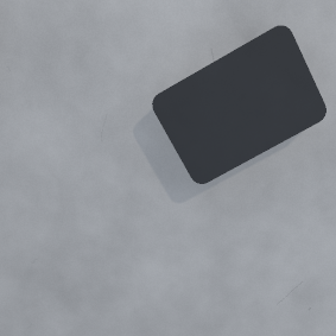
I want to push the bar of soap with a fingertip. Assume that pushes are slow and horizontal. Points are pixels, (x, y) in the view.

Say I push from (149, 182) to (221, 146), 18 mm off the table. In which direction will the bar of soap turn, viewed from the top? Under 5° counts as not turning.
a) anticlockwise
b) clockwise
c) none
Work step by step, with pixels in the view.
In the view, it goes mostly right.
The center of mass is at (239, 108).
The push's line passes below the center of mass.
Pushing right, below the center of mass, turns it counterclockwise.
Answer: a
